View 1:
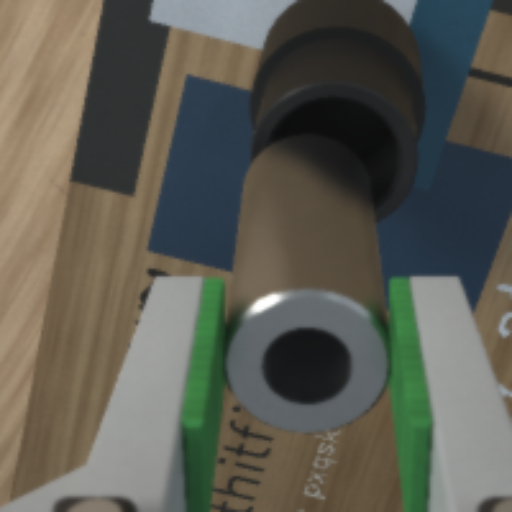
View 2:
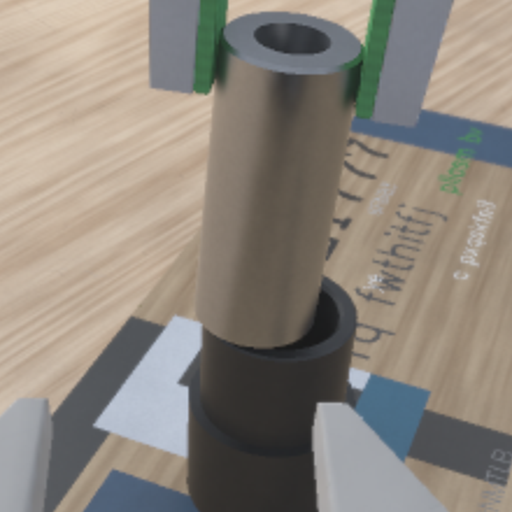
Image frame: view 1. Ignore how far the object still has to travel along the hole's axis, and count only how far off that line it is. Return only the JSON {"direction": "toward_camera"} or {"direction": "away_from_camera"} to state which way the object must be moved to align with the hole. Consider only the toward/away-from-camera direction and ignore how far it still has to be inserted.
{"direction": "toward_camera"}

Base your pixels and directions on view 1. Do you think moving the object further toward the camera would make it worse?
No

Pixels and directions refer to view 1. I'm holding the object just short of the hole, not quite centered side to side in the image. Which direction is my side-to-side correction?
Rightward.

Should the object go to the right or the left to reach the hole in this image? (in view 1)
The right

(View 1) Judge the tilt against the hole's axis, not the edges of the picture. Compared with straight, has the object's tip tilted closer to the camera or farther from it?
Farther from the camera.

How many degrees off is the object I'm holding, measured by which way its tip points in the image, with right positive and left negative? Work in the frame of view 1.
-3°

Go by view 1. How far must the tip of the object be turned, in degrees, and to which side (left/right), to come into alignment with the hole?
3 degrees, right

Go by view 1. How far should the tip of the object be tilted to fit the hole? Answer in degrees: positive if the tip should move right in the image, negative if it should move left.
+3°
